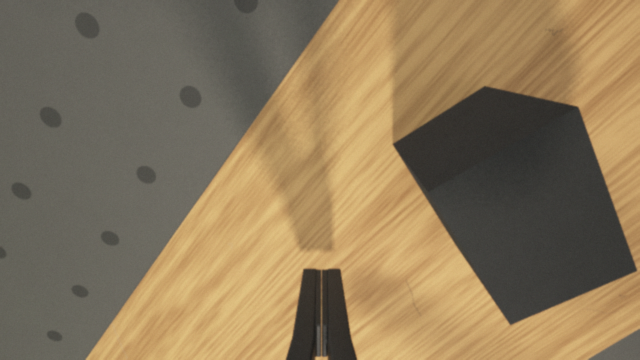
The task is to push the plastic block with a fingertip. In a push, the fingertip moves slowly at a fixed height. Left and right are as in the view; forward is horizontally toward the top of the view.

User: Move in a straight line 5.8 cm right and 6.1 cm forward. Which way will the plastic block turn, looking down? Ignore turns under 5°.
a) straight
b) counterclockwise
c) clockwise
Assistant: c

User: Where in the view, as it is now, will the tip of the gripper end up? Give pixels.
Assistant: (501, 138)

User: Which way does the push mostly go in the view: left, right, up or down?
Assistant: right

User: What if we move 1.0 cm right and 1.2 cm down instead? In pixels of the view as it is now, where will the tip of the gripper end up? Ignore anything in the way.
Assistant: (344, 265)

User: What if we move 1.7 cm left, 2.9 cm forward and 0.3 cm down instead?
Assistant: (275, 218)

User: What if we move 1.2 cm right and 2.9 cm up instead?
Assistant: (361, 351)

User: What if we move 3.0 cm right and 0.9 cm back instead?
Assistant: (395, 302)
